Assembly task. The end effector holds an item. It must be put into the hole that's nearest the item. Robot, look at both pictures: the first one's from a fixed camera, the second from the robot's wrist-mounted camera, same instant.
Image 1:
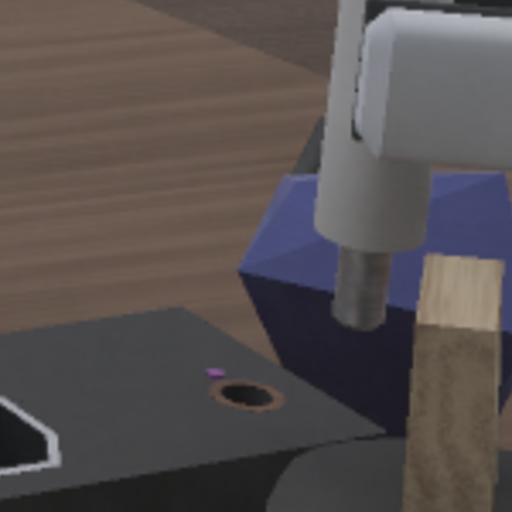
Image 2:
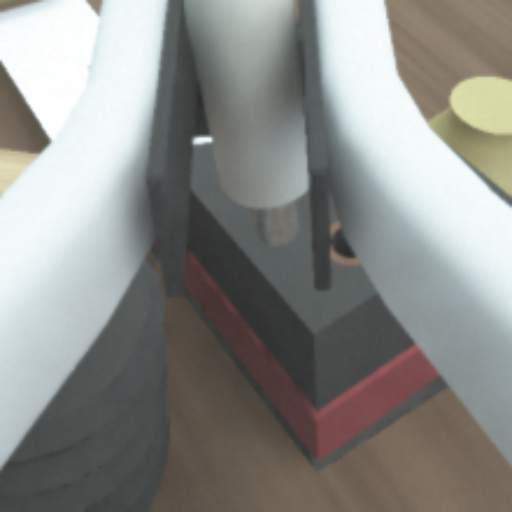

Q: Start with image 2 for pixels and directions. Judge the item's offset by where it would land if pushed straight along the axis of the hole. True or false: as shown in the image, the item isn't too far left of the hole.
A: False

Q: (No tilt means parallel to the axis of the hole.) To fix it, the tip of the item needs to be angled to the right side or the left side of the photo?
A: It needs to be angled to the left side.

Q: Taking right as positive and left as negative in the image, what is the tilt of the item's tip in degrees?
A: 3.9°

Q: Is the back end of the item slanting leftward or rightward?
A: It slants leftward.

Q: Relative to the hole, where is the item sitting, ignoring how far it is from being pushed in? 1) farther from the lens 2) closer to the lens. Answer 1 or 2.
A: 2

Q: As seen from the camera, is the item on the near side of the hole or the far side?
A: near

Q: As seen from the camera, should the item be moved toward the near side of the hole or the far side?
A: far
